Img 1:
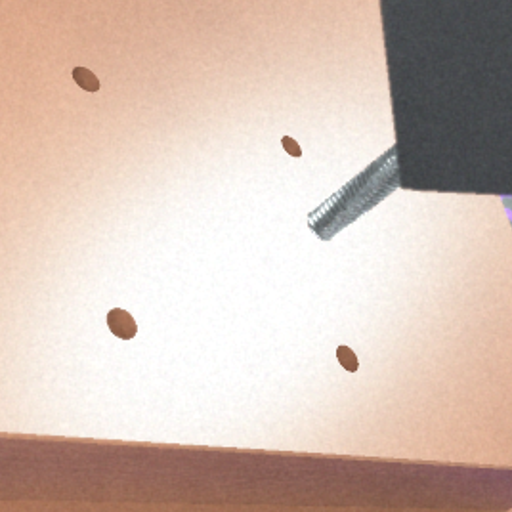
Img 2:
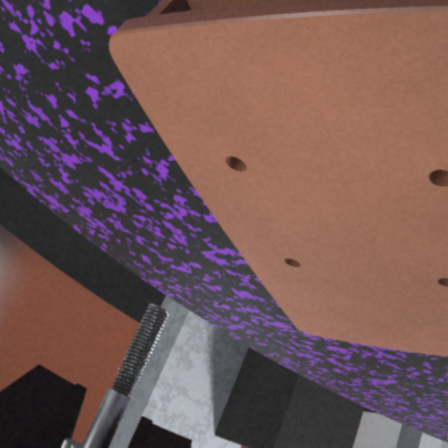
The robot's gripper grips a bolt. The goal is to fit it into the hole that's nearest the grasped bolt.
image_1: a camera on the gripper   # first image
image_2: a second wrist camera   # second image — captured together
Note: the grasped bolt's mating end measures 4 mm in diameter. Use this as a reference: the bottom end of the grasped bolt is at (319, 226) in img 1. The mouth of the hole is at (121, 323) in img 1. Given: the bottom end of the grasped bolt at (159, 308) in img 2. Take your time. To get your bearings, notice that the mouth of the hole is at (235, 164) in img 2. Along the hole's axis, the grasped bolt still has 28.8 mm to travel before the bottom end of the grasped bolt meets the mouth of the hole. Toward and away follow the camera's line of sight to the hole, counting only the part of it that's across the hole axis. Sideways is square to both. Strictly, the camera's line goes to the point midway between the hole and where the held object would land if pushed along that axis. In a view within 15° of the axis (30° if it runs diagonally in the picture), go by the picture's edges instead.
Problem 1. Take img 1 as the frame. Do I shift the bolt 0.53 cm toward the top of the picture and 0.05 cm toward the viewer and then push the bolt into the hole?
Yes. It's already straight, so go ahead.
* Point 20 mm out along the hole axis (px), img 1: (232, 233)
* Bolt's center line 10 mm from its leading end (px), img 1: (384, 176)
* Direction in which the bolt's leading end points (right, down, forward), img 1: [-0.73, 0.57, 0.38]
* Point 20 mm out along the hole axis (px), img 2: (189, 257)
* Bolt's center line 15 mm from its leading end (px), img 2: (121, 389)
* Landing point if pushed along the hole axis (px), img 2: (226, 175)
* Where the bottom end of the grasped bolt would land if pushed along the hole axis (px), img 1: (153, 356)
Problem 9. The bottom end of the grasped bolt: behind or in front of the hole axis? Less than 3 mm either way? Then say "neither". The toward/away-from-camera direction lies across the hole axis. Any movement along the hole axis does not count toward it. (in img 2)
Behind
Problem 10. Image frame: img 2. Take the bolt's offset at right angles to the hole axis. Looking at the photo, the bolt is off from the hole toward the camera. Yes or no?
No
